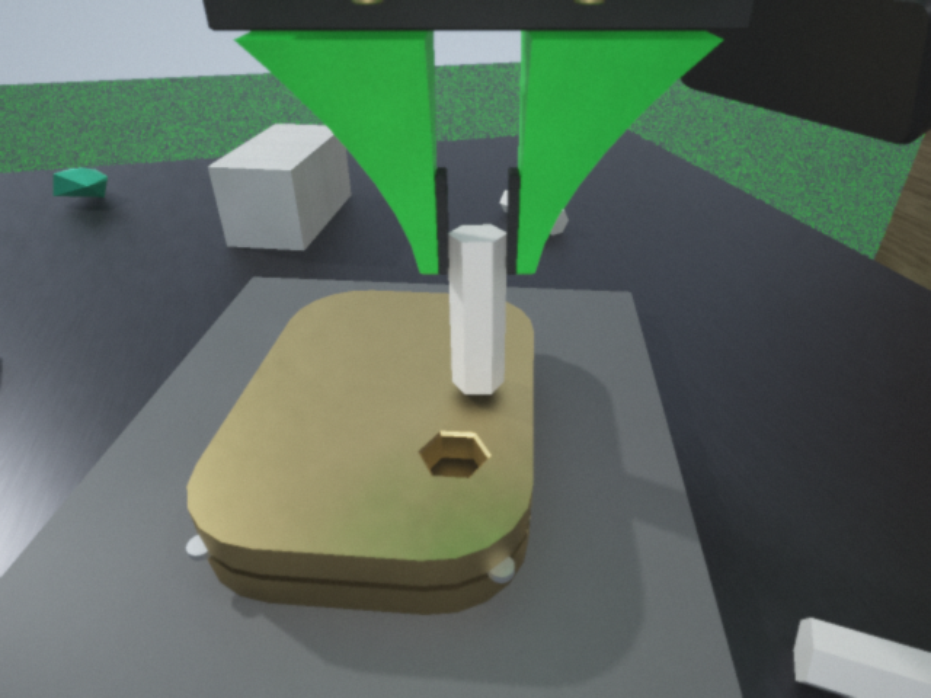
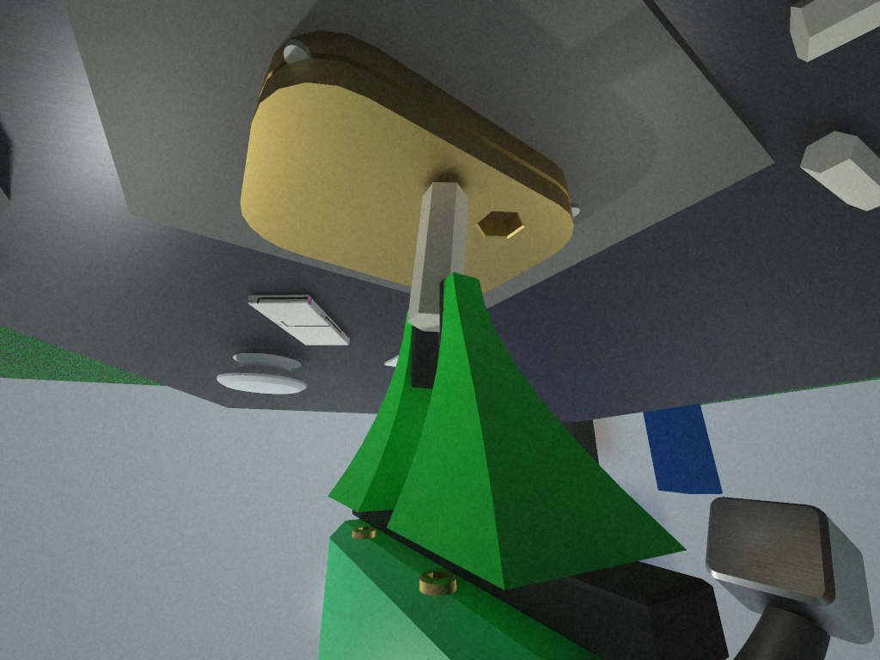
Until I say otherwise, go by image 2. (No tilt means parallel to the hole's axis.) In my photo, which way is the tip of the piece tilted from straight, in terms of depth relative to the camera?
Away from the camera
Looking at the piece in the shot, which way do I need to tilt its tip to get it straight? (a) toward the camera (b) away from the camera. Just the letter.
a
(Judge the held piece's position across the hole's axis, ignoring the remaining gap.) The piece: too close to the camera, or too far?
Too close
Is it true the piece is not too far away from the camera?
Yes
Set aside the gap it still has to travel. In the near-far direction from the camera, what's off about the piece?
It's too near the camera.
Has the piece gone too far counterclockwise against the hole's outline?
Yes
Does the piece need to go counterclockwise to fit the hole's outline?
No
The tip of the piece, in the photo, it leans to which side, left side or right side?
right
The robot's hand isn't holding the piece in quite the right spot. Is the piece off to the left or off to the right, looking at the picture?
It's off to the left.
